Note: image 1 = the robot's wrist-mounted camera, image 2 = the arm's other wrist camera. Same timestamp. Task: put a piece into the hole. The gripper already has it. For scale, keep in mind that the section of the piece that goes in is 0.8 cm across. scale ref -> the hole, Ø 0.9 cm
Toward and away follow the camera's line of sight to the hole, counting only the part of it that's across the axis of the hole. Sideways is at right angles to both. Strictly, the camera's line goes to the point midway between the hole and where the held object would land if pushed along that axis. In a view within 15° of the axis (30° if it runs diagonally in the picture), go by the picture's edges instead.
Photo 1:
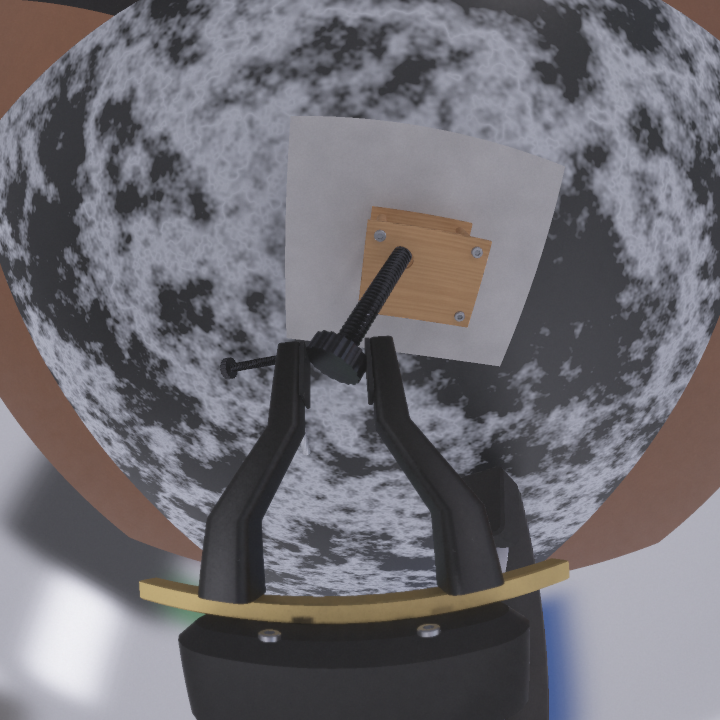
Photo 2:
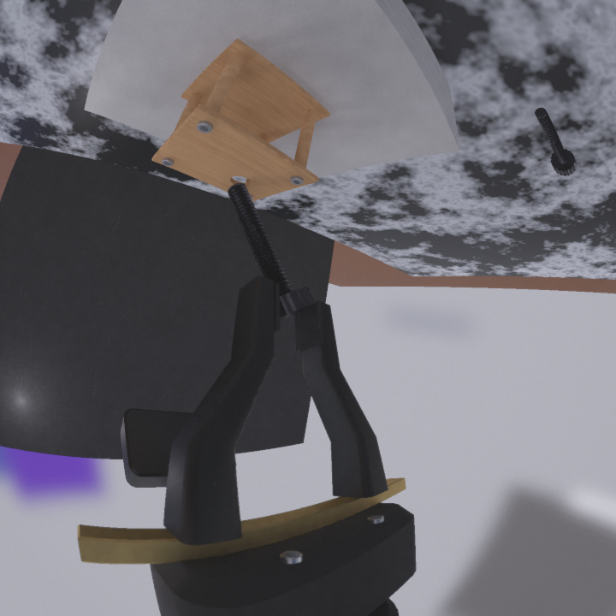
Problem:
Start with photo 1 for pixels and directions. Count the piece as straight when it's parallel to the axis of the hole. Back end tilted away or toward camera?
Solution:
away
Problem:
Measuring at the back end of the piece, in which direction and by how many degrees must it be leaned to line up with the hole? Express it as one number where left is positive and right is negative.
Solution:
-27°
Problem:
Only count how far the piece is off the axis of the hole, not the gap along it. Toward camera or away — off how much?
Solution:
3 mm toward the camera.
